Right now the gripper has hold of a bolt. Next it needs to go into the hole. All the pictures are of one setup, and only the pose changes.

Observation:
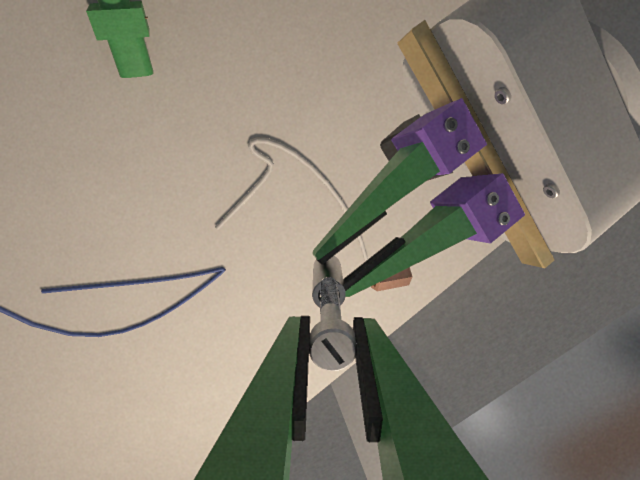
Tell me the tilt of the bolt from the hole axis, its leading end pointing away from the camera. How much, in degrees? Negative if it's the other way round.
0

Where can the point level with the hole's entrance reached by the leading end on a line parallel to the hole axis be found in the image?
[328, 280]

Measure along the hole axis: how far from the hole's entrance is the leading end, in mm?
2.7 mm

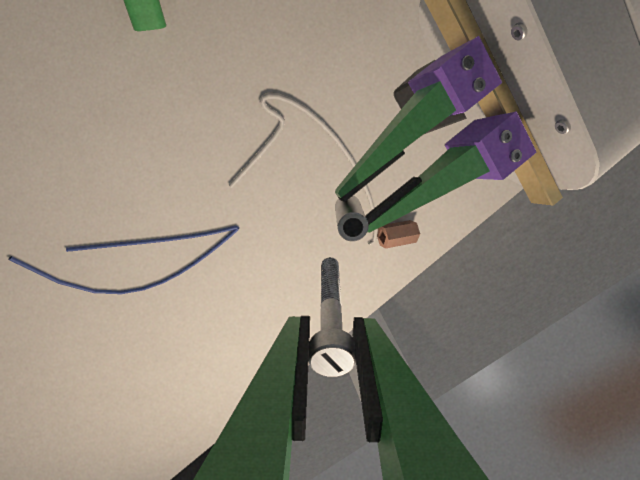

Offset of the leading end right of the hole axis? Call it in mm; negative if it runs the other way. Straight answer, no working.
-8.3

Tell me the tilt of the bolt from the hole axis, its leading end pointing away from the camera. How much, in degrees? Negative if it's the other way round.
-11

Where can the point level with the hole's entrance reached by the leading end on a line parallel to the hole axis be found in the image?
[328, 240]

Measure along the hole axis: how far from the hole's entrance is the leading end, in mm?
18.6 mm

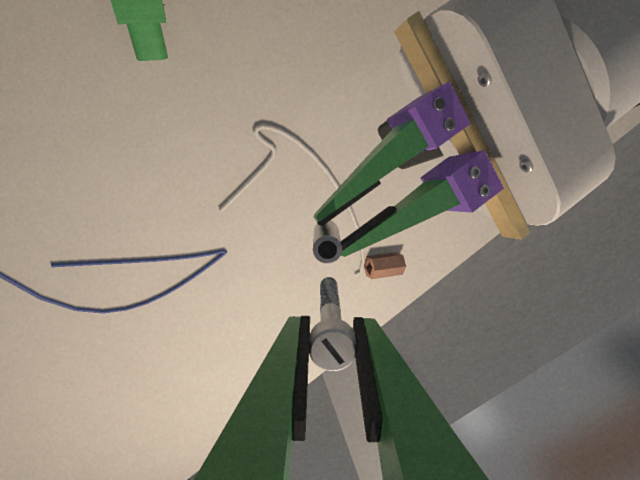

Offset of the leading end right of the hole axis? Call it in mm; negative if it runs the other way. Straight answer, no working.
-0.3

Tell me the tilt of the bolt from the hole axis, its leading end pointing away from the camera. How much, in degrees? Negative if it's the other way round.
0

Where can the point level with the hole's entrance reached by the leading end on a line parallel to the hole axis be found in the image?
[327, 260]

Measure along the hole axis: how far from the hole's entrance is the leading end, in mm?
20.4 mm

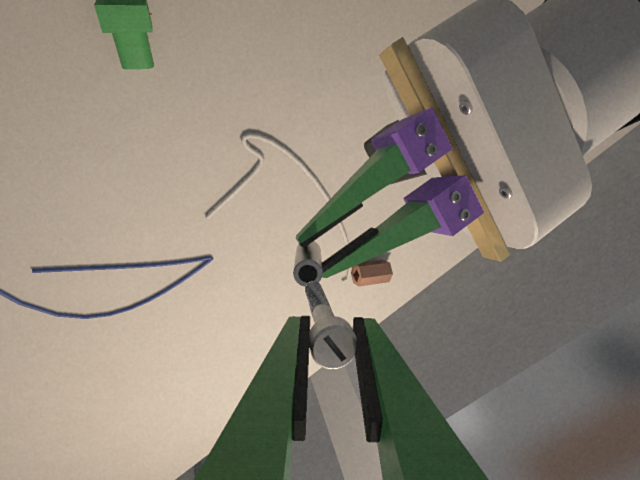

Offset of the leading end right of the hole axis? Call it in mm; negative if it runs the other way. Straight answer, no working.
1.7

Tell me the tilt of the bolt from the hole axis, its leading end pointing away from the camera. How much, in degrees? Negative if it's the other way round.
3

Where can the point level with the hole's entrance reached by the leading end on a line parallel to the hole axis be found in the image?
[313, 265]

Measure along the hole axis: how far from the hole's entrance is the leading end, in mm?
18.9 mm

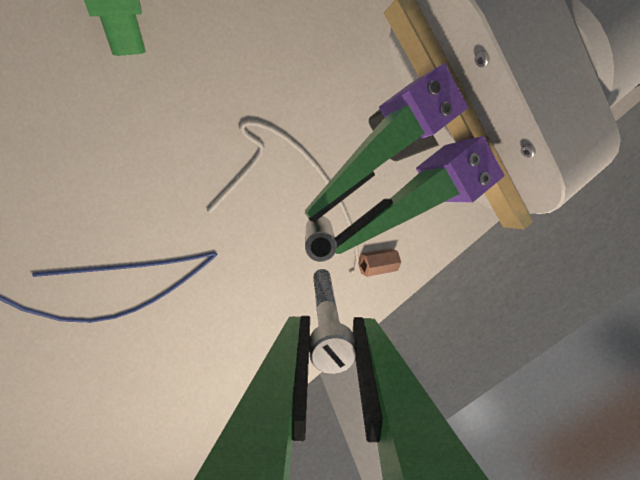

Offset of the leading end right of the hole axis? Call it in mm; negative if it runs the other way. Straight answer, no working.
-0.6

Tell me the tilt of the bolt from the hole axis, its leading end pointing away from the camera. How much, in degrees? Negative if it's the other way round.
-6

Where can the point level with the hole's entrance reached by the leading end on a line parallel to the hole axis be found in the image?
[320, 261]

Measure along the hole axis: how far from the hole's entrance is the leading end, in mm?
12.7 mm

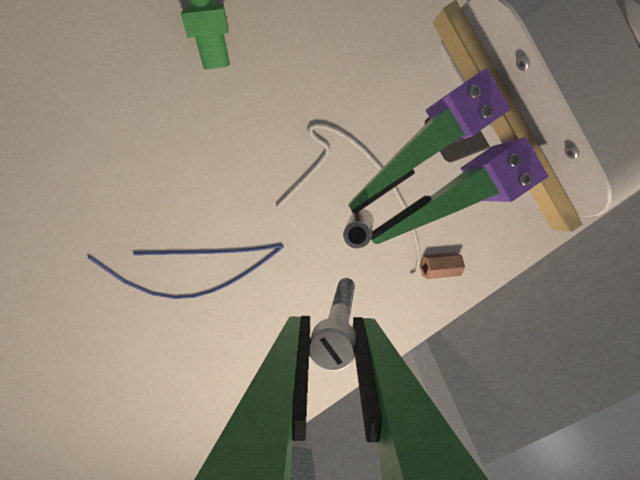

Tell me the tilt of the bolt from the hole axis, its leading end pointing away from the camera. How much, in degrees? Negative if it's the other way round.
0

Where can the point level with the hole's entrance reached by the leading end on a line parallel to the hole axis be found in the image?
[354, 255]

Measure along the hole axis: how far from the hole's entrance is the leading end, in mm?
27.9 mm

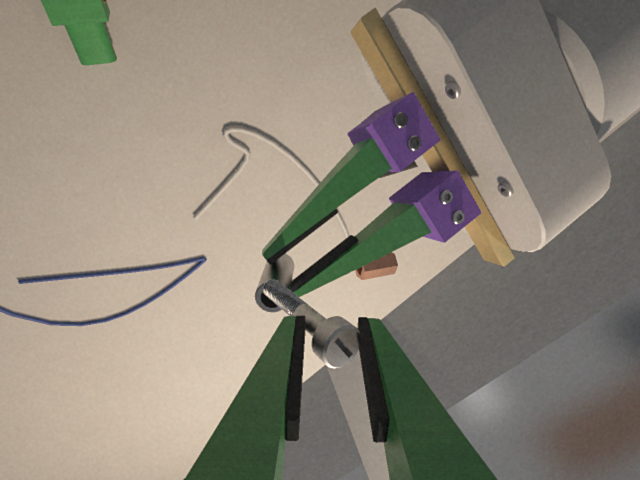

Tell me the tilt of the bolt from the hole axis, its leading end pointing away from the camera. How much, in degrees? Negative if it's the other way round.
10

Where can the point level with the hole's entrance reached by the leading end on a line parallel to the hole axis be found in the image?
[272, 280]

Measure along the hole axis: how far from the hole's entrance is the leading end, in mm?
4.0 mm

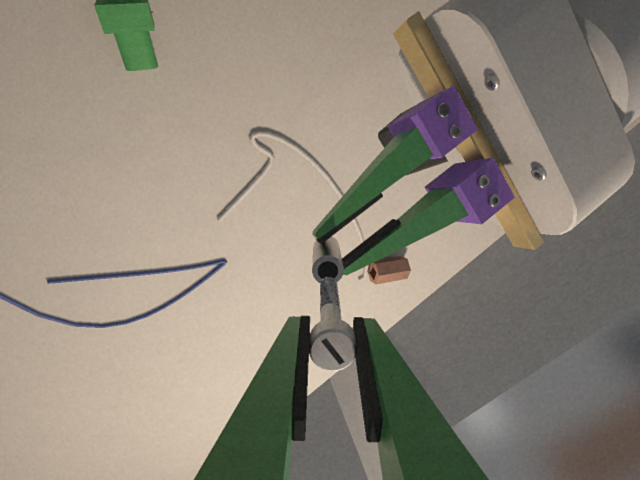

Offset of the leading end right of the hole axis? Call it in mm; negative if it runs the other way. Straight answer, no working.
0.0

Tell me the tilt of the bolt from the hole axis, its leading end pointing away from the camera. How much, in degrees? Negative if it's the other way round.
0

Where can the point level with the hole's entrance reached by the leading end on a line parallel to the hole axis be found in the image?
[327, 271]

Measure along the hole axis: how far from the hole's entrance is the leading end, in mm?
10.6 mm
